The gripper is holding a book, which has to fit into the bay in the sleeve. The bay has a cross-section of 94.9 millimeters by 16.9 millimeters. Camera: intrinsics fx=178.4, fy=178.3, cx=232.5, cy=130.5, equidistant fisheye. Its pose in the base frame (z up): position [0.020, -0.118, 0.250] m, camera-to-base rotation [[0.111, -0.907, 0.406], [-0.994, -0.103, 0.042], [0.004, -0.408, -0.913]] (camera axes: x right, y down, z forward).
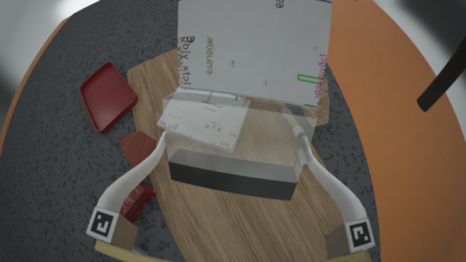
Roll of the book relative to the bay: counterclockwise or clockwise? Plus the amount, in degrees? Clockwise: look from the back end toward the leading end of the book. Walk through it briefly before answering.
Across its leading end, its midline runs from (184, 86) to (315, 106)
Matched to the bay, that would run from (179, 89) to (313, 103)
So it's rolled about 9° clockwise
=> clockwise, 9°
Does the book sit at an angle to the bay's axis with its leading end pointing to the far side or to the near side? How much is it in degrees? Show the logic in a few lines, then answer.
If it were straight, the book would be seen about 77° from end-on
It's seen about 74° from end-on
Its back end leans 77 - 74 = 3° to the near side, so its leading end points to the far side
=> far side, 3°
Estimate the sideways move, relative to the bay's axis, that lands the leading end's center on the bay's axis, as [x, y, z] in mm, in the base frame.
[-0.7, 3.3, 0.6]
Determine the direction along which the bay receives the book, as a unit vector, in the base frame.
[-0.65, 0.00, -0.76]
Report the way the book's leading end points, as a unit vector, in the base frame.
[-0.61, -0.02, -0.79]
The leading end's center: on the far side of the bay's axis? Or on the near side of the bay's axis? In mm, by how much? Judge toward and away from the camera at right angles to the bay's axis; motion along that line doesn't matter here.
Hard to tell from this view: probably between 4.0 mm to the near side and 6.0 mm to the far side. A closer look or another angle would help.
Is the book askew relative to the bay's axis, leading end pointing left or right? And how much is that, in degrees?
right, 1°
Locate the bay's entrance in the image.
(238, 102)
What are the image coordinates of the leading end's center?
(244, 94)
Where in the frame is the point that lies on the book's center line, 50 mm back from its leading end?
(249, 13)
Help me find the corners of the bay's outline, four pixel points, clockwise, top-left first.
(164, 98), (176, 92), (308, 109), (314, 117)
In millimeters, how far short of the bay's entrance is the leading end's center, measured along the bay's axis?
5.6 mm
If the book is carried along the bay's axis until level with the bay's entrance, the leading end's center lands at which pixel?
(243, 102)
